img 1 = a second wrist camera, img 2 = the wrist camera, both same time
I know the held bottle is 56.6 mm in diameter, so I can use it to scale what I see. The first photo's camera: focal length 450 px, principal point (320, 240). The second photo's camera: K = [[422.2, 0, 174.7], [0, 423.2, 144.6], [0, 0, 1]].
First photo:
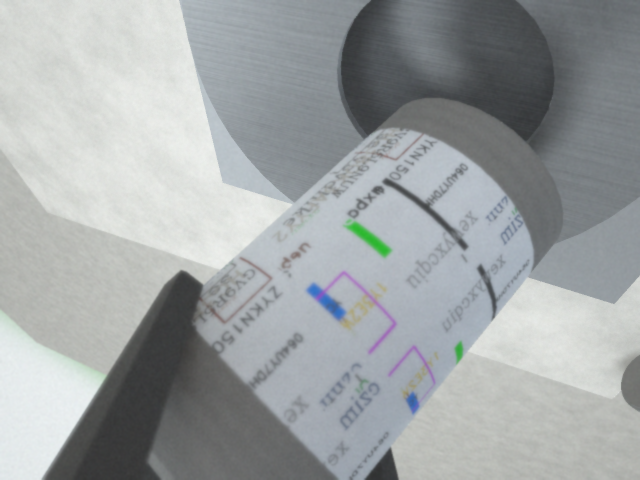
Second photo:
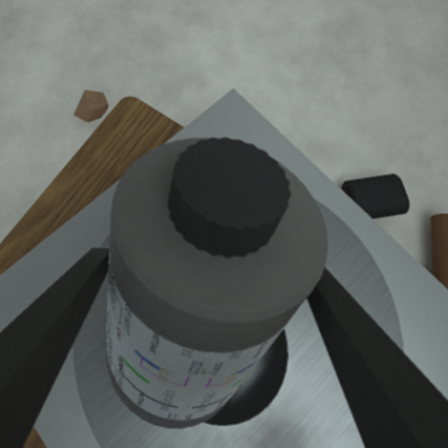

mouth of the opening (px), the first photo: (435, 91)
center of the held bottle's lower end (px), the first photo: (467, 181)
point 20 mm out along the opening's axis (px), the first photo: (416, 128)
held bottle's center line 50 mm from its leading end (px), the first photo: (349, 304)
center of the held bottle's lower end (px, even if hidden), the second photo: (173, 350)
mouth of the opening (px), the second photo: (220, 346)
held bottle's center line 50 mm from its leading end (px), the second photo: (191, 297)
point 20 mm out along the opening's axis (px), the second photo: (224, 348)
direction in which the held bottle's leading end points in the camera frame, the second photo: [-0.13, 0.70, 0.70]
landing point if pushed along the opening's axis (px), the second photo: (174, 348)
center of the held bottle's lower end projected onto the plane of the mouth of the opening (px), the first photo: (480, 141)
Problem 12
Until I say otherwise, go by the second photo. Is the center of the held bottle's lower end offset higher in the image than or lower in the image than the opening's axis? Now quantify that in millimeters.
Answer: lower, 1.0 mm
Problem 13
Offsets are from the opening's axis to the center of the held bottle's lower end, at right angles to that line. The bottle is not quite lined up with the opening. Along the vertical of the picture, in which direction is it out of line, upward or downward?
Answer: Downward
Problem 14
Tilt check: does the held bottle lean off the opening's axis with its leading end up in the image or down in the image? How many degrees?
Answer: down, 22 deg
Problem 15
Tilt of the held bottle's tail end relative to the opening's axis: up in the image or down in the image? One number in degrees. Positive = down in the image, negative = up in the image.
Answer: -22
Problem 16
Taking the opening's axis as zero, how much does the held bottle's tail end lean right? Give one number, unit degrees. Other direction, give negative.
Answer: 8
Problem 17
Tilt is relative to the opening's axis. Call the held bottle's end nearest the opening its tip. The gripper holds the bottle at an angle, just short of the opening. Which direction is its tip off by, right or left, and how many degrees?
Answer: Left, 8 degrees
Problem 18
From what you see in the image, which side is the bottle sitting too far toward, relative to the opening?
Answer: The left
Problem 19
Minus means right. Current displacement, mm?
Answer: 21.5 mm
